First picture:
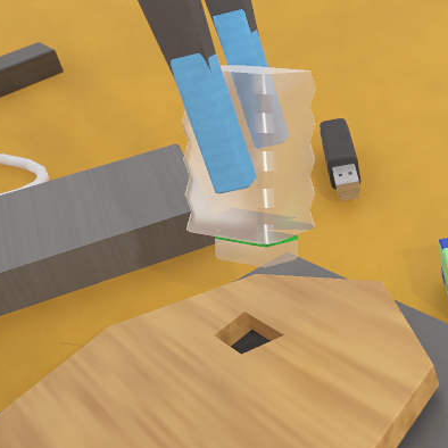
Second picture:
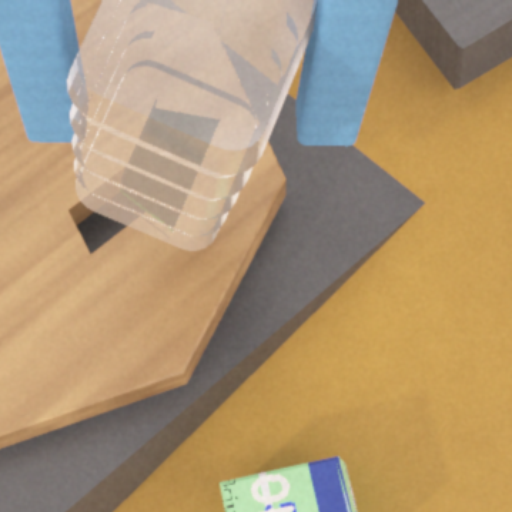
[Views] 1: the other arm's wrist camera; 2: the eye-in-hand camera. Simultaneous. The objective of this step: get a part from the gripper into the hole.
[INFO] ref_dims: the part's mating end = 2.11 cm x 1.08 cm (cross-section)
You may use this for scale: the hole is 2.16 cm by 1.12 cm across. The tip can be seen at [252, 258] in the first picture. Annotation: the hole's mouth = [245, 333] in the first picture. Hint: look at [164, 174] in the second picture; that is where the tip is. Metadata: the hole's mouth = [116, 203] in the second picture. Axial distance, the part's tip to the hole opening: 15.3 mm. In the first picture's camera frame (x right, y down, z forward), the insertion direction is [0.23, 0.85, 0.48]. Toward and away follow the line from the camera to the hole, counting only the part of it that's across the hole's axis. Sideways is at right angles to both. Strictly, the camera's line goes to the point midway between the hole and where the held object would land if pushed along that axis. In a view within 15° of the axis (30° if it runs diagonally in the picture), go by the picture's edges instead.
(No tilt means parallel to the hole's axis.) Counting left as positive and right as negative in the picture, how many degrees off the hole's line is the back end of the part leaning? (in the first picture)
-19°
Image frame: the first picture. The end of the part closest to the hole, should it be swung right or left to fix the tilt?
It should be swung right.
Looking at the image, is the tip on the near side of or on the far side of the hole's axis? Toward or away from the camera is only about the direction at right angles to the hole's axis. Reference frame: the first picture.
far side
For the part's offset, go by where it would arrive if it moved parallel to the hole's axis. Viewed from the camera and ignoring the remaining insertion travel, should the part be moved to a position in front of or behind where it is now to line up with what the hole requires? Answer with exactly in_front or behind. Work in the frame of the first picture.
in_front
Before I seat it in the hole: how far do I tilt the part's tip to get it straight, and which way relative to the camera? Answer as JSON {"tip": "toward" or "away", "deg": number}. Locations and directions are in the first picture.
{"tip": "away", "deg": 6}
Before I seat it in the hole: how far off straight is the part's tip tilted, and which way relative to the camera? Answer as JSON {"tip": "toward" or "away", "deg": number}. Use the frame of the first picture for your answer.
{"tip": "toward", "deg": 6}
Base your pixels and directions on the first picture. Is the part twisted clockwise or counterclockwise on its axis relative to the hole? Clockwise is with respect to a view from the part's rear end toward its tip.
counterclockwise
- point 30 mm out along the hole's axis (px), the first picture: [203, 233]
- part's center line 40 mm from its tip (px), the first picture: [249, 104]
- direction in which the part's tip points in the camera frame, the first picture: [-0.05, 0.95, 0.30]
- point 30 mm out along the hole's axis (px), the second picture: [81, 100]
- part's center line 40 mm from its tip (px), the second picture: [191, 64]
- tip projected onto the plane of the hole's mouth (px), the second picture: [174, 221]
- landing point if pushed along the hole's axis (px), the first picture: [271, 306]
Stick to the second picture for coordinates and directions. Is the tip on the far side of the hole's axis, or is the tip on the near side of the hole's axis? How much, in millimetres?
near side, 7.7 mm
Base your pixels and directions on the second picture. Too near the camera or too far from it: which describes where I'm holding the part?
Too near the camera.
